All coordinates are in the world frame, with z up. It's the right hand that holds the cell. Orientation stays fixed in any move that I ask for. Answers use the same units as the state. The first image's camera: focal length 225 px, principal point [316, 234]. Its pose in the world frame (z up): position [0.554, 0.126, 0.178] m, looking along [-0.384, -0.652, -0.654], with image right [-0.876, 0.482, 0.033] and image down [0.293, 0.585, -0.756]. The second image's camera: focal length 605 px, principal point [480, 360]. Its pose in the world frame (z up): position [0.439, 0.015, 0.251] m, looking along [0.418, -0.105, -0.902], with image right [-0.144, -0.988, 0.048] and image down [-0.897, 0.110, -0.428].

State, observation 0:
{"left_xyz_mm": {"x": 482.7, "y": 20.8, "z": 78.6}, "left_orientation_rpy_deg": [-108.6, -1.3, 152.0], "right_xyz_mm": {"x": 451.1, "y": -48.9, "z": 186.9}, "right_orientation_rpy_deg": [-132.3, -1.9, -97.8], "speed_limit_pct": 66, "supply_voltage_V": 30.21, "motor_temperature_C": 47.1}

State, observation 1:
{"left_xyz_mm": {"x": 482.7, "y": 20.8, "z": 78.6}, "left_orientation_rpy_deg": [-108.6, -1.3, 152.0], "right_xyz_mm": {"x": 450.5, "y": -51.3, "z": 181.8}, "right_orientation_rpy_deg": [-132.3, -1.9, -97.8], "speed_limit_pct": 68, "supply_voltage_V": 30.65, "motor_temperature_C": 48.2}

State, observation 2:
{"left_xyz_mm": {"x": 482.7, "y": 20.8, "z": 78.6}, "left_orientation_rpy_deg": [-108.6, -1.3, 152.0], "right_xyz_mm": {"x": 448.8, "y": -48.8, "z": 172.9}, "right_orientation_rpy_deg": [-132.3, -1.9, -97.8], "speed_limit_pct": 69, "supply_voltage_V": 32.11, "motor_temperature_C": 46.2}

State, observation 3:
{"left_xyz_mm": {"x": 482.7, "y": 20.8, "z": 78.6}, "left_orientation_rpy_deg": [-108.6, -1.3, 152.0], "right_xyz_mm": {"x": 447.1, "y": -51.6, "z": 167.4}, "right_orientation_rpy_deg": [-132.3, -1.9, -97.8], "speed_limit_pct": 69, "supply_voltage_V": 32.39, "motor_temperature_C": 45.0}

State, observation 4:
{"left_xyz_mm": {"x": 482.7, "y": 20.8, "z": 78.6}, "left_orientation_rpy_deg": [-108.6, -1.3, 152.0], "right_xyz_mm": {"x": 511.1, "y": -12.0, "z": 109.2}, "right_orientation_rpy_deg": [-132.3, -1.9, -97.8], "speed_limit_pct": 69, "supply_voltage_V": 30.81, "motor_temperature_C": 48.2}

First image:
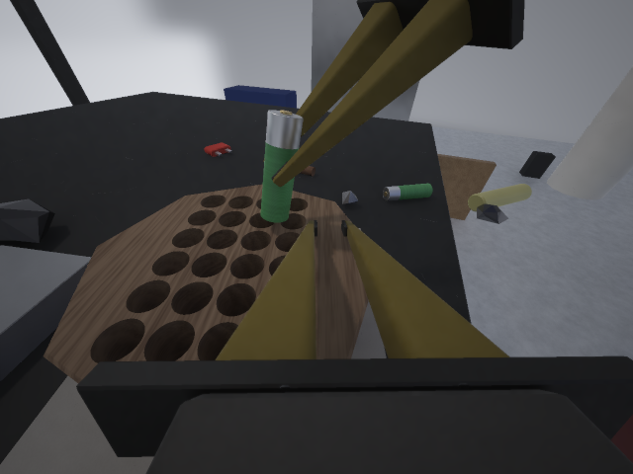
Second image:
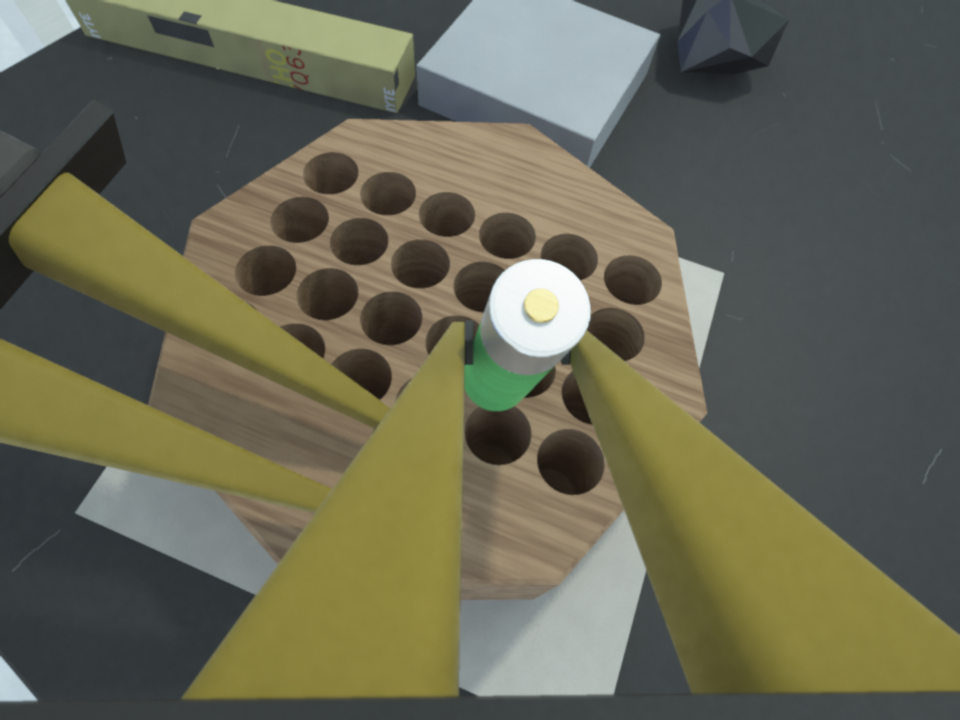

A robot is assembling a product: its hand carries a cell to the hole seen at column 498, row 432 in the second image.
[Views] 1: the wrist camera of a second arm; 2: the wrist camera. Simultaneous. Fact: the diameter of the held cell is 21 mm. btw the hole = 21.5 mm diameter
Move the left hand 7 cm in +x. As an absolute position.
{"x": 552.7, "y": 20.8, "z": 78.6}
